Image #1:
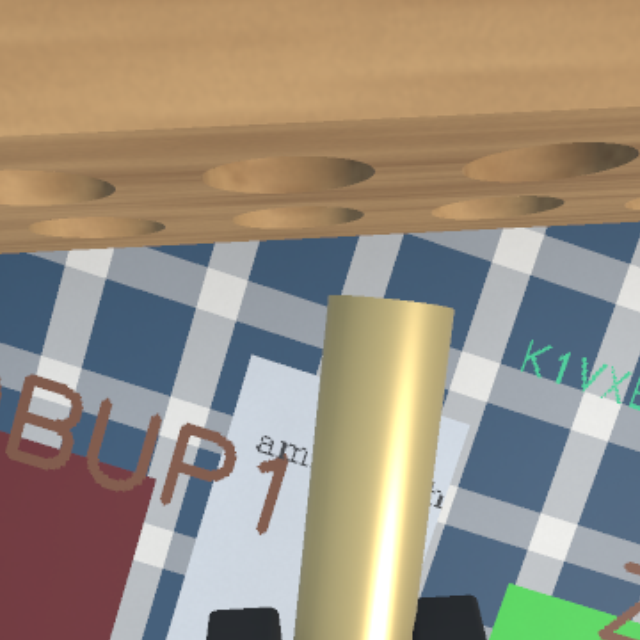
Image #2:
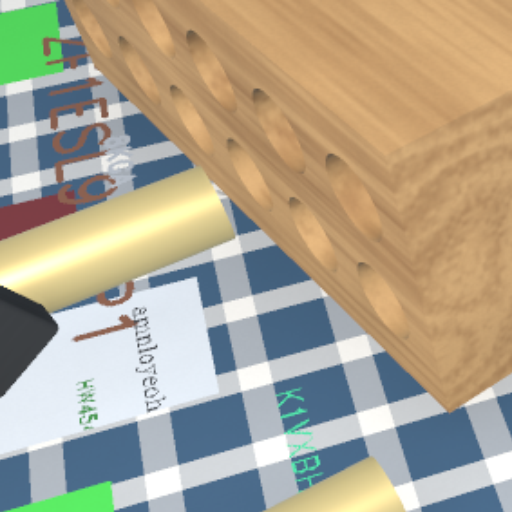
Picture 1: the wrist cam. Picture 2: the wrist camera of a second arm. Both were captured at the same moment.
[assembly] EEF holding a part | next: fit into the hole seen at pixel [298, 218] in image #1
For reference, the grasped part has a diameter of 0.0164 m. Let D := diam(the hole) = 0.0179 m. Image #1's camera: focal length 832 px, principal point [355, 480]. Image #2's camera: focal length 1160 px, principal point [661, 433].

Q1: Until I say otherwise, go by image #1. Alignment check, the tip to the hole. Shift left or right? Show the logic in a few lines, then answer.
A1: Tip at [391, 302], hole at [298, 218]
Gap along the axis ≈ 12.1 mm
Pushed straight in, it lands at [387, 205]
Its miss has a component of 89.3 px right
Scale that way ≈ 7.63 px/mm
Offset = 89.3 / 7.63 = 11.7 mm
Answer: Left
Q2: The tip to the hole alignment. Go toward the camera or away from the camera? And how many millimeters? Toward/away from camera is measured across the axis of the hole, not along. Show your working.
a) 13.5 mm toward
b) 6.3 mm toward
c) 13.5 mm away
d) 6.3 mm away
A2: Image #1: tip at [391, 302], hole at [298, 218]
Image #2: tip at [217, 202], hole at [249, 175]
Let g be the gap along the axis, d the offset away from image #1's camera, and s the offset to the right in image #1
s ≈ 11.7 mm
In image #1 it looks 11.0 mm out along the axis: 0.99 g + 0.15 d - 0.01 s = 11.0
In image #2 it looks 1.9 mm across the axis (down is positive): 0.8 d + 0.59 s = 1.9
Solving: g = 12.2 mm, d = -6.3 mm
Answer: d
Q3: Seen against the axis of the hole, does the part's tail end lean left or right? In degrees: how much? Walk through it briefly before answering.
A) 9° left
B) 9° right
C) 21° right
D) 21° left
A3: Tip at [391, 302]
30 mm back along its center line: [365, 528]
If it were straight, that would be at [401, 529]
The difference has a component of 35.7 px left
At about 7.4 px/mm, that's 35.7 / 7.4 = 4.8 mm
Its tail end leans asin(4.8 / 30) = 9° that way, so its tip points right
Answer: A
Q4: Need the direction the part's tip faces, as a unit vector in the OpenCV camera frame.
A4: [0.11, -0.98, -0.16]
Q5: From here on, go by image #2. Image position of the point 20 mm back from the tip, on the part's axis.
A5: [124, 238]
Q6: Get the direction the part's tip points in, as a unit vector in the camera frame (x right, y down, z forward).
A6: [0.84, -0.44, 0.32]
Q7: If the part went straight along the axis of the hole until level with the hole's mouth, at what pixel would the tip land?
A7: [268, 176]
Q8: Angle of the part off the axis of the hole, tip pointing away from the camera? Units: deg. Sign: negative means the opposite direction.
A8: -8
